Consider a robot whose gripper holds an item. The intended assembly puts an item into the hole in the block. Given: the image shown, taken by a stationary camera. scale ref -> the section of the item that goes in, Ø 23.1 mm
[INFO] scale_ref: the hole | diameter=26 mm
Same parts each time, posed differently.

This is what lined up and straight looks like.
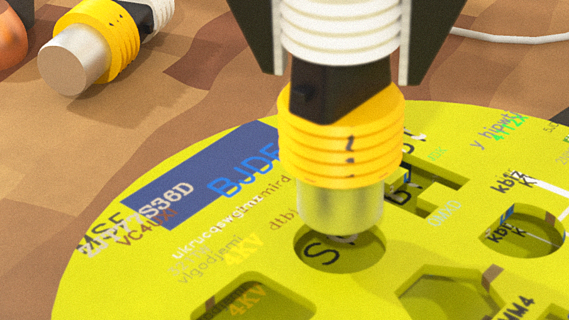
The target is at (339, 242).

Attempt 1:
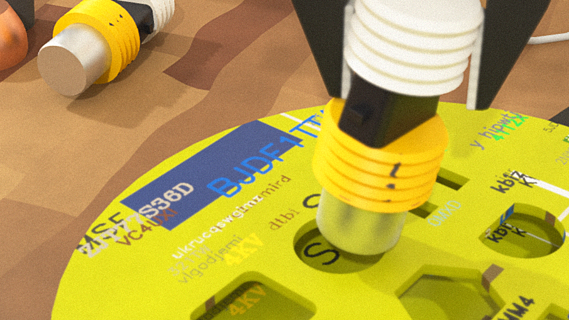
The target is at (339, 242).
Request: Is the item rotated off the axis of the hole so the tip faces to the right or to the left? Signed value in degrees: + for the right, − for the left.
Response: -11
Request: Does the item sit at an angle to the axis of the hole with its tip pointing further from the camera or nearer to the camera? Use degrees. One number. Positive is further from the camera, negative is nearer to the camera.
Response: 1
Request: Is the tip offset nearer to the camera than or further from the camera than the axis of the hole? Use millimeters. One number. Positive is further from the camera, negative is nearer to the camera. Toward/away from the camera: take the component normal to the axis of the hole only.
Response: -1

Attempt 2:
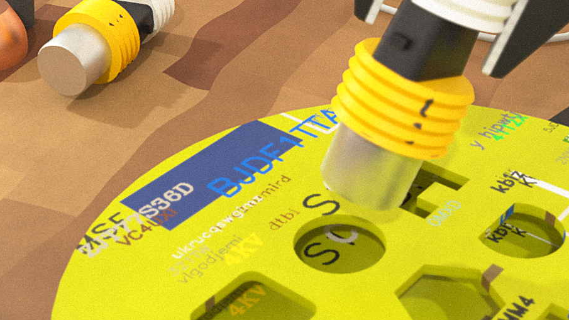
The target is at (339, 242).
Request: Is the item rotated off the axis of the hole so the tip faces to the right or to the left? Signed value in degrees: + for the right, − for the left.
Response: -22
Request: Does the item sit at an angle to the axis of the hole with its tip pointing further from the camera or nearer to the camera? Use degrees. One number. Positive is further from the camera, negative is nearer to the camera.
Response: -10
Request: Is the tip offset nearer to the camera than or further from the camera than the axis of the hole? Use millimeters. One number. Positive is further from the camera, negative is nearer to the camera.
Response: -3

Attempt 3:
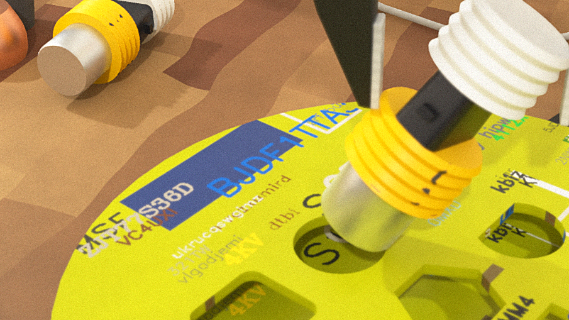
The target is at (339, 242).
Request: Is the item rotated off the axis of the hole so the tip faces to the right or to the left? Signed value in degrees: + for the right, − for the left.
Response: -33
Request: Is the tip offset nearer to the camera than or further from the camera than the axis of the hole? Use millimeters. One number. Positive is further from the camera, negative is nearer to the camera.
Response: -1

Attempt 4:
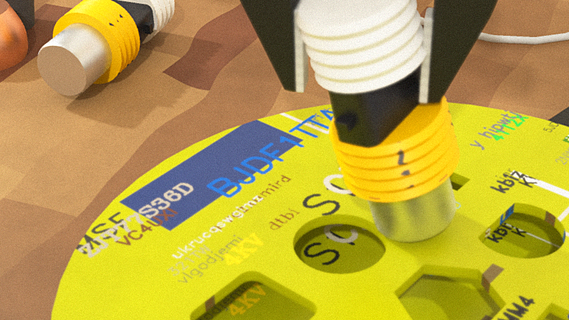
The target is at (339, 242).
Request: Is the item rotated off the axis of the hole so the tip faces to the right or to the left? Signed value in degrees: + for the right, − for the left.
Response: 15
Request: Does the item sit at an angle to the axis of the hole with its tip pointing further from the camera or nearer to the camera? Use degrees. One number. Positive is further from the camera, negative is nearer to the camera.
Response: 3
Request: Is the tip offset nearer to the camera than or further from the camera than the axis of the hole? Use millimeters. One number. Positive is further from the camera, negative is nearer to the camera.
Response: 10

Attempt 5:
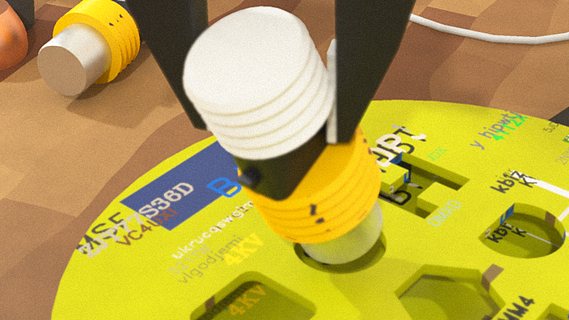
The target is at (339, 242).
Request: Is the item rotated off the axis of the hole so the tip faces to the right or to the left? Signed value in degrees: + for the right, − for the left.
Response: 18
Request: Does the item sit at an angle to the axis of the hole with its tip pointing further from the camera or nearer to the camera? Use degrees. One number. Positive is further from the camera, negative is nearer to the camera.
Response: 19
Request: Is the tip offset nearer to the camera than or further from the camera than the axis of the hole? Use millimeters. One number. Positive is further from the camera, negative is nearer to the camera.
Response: -6

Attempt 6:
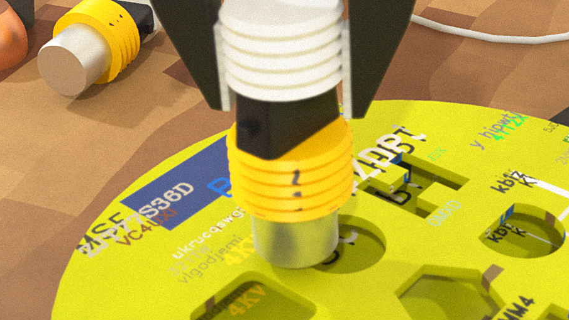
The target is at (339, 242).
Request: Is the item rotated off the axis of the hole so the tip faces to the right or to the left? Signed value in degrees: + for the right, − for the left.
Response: 2
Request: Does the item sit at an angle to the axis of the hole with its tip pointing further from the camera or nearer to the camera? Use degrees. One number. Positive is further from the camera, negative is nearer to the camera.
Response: -1
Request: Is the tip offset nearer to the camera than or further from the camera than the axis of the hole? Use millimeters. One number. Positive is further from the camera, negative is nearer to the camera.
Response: -5

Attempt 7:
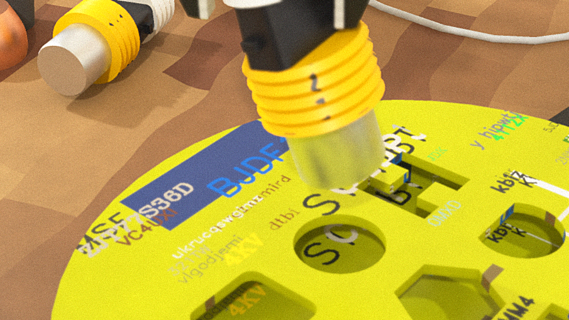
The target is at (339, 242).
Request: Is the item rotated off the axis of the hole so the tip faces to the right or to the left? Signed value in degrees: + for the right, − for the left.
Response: 16
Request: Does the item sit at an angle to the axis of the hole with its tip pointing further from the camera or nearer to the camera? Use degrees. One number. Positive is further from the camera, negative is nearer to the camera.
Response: -3
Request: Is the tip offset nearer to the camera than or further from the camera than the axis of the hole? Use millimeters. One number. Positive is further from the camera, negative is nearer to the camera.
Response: -2
